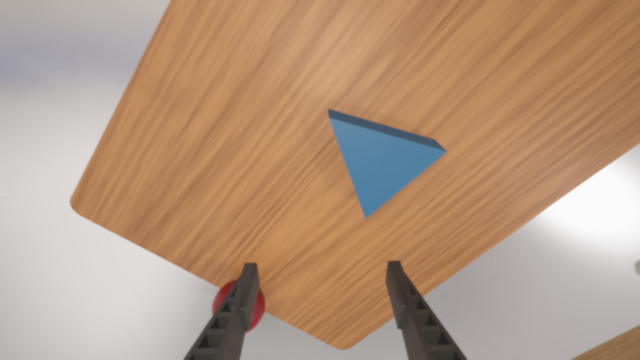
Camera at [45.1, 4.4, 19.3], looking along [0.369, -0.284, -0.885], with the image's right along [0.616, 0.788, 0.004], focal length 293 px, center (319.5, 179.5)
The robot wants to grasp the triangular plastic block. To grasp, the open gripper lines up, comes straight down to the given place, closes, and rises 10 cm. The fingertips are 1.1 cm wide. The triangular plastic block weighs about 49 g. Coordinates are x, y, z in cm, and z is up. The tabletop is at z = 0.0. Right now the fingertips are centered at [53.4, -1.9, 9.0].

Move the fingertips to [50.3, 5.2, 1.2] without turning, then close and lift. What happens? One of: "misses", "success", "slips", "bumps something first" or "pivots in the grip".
misses
